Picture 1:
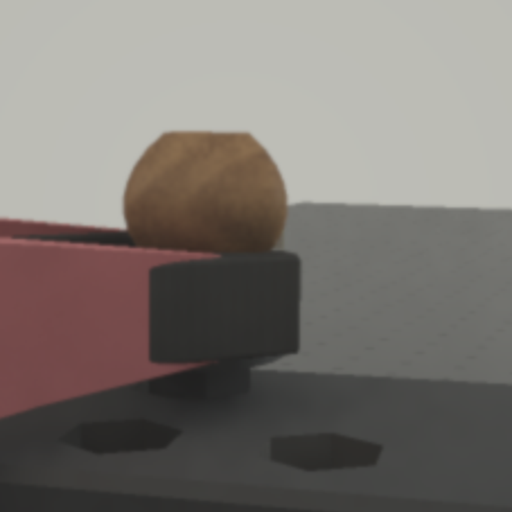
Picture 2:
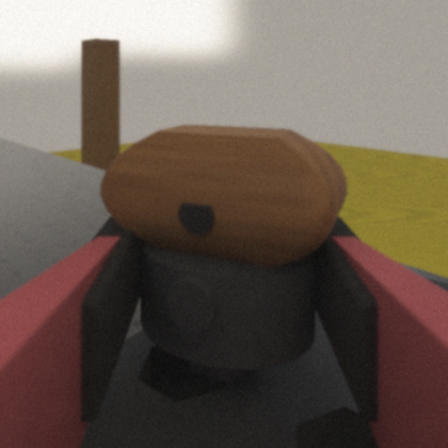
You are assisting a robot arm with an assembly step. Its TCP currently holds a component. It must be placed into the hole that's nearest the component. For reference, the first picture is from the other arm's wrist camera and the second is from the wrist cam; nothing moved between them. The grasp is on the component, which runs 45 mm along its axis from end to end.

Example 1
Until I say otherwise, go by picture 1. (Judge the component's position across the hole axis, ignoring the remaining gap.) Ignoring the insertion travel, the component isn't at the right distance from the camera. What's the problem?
It's too close to the camera.

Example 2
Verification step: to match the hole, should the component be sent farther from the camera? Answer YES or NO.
YES

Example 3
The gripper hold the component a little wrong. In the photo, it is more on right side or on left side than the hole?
Right side

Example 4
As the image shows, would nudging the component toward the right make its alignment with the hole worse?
Yes

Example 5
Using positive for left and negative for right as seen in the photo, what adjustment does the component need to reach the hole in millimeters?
+4.1 mm
